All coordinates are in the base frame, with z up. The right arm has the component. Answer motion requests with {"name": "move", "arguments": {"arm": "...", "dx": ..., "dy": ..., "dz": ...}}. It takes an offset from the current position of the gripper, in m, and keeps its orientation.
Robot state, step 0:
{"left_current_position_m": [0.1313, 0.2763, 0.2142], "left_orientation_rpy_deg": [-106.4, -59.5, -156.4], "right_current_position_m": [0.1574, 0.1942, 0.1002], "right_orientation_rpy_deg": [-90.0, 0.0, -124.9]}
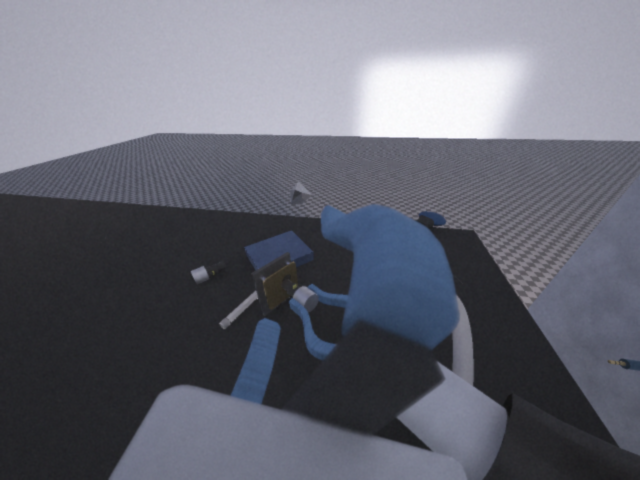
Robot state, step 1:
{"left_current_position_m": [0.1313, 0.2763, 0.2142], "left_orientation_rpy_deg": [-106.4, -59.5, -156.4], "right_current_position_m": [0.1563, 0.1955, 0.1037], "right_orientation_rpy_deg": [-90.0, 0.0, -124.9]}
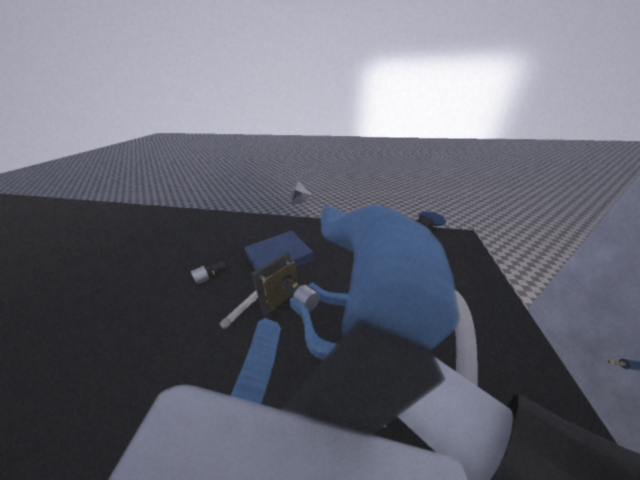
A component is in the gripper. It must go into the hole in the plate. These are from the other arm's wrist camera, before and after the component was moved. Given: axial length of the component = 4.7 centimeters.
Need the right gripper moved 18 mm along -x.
{"name": "move", "arguments": {"arm": "right", "dx": -0.0180, "dy": 0.0000, "dz": 0.0000}}
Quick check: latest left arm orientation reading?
[-106.4, -59.5, -156.4]
